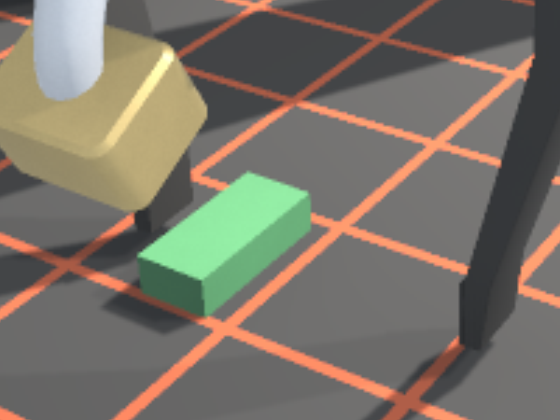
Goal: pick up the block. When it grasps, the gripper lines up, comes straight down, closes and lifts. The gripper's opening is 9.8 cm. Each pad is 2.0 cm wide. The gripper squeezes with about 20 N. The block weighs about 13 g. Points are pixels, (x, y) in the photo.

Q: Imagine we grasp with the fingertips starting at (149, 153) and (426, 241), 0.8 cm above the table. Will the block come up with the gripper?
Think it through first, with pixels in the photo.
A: Way in: clear.
The fingers overlap it by 0.5 cm from their tips.
Width at the pads: 2.2 cm
Once gripped, the pads press on it head-on.
Weight: about 13 g
Center of mass: (227, 241), 2.2 cm horizontally from the middle of where it's gripped
The pads can hold that.
Answer: Yes
